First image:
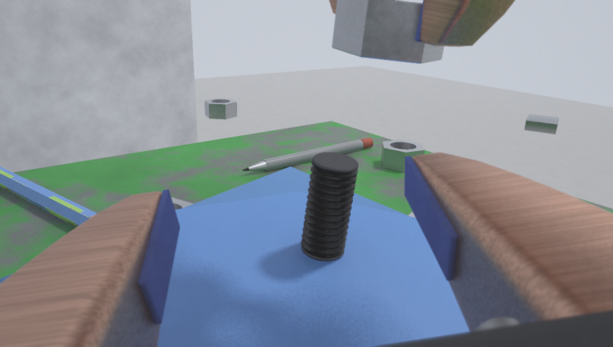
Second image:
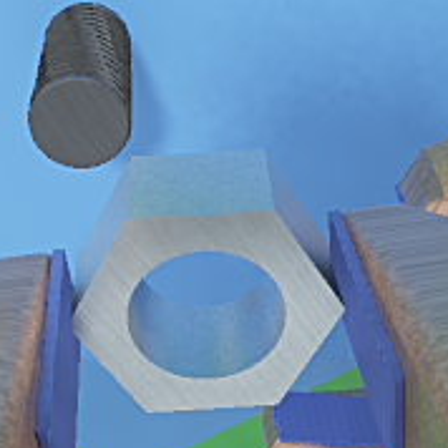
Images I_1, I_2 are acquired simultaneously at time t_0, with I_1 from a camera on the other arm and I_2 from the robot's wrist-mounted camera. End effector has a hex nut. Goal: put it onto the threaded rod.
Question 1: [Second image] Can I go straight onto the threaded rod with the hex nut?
No. Tilt the hex nut's rear end 2° to the right, pivoting on its leading end. Move the hex nut 16 mm to the left and 2 mm further from the camera. Then push it straight on.
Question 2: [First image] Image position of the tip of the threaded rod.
[335, 160]
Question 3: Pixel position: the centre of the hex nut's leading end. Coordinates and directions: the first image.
[386, 54]
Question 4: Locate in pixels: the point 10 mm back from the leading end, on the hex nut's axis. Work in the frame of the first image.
[392, 15]
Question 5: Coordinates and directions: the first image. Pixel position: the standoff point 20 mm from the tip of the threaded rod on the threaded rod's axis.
[344, 101]
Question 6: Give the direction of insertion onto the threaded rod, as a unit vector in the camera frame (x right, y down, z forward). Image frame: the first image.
[-0.12, 0.91, 0.40]
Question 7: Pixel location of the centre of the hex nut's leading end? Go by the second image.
[203, 248]
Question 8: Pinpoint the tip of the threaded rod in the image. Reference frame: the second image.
[79, 125]
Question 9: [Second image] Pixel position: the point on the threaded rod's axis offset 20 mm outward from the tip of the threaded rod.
[73, 189]
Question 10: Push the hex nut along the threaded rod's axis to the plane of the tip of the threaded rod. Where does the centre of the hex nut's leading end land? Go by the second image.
[187, 113]
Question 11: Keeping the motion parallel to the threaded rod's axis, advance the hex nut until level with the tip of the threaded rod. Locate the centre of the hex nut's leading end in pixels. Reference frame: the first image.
[363, 181]
